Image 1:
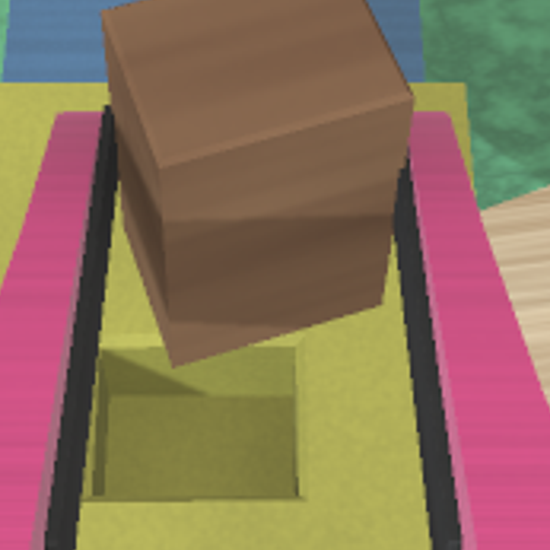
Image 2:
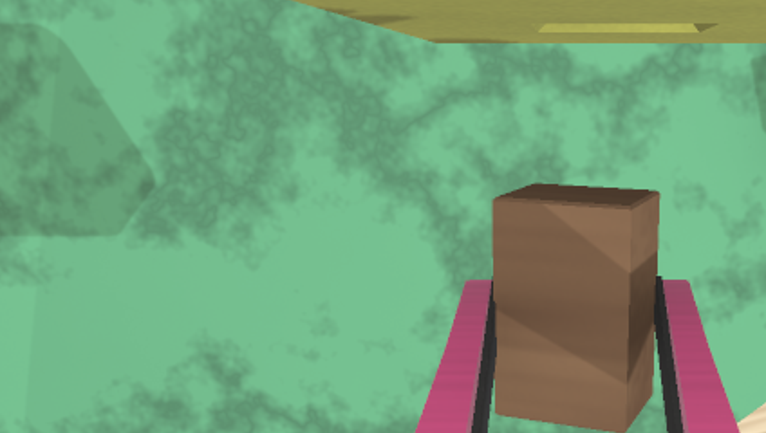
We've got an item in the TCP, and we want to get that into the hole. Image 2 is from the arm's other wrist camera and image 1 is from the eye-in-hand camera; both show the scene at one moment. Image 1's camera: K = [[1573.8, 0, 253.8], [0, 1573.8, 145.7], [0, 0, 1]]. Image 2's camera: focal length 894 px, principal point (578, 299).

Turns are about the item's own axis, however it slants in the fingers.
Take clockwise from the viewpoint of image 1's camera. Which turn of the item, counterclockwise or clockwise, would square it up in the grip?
Clockwise
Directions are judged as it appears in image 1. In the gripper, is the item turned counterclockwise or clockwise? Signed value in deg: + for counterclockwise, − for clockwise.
19
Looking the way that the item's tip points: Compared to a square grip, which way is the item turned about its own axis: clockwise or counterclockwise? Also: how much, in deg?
19° counterclockwise
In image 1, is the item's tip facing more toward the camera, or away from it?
Away
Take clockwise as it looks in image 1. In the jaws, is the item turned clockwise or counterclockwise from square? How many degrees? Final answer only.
19° counterclockwise
